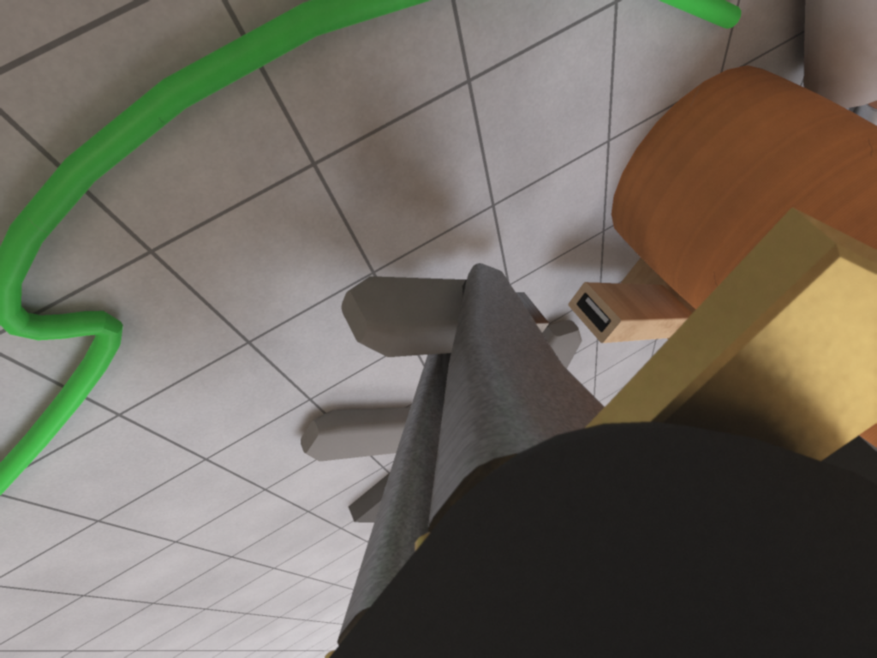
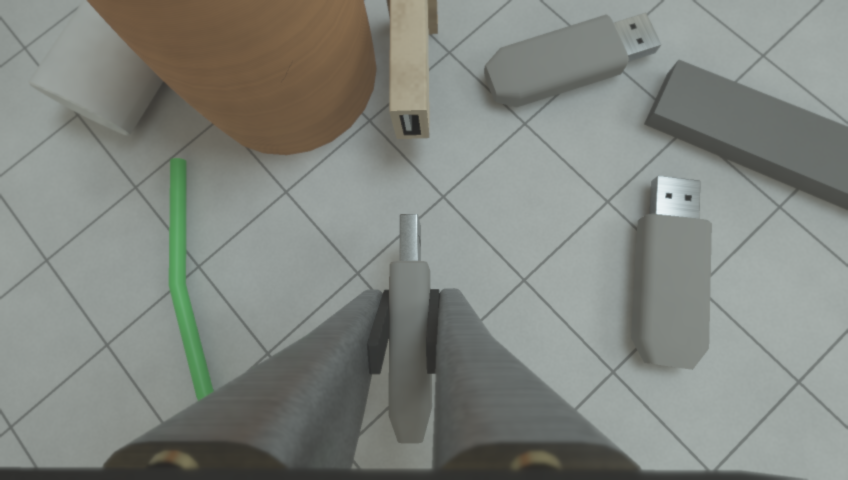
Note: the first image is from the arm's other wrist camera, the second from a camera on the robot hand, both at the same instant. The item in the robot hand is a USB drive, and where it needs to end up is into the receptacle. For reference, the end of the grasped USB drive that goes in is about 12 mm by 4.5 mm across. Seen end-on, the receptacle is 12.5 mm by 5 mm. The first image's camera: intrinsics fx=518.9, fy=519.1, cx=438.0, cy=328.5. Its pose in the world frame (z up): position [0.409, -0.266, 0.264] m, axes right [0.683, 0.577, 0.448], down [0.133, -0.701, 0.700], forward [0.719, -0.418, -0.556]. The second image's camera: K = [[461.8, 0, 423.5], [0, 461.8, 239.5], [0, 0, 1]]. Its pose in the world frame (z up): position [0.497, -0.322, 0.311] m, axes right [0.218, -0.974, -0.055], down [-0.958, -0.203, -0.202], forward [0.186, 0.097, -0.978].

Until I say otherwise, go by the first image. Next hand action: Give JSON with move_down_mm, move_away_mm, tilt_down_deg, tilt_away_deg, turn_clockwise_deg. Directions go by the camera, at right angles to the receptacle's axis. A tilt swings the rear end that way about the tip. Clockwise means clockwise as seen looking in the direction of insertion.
{"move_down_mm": 0.0, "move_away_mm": 0.1, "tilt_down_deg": 0, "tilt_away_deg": 0, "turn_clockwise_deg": 0}
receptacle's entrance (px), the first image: (593, 312)
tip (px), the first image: (532, 313)
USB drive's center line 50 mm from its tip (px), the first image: (364, 316)
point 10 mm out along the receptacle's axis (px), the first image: (571, 312)
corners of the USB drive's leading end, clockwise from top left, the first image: (524, 291), (550, 322), (540, 335), (516, 304)
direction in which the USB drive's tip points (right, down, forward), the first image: [0.80, -0.03, 0.60]
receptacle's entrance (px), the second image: (410, 125)
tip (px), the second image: (410, 219)
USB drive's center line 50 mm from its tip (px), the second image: (411, 426)
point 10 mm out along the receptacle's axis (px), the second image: (410, 160)
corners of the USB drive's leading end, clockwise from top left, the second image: (399, 213), (417, 213), (420, 225), (404, 225)
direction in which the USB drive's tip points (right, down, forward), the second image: [-0.01, -0.98, 0.20]
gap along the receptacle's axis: 2.60 cm
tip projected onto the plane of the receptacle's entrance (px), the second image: (410, 125)
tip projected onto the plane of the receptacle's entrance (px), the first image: (593, 312)
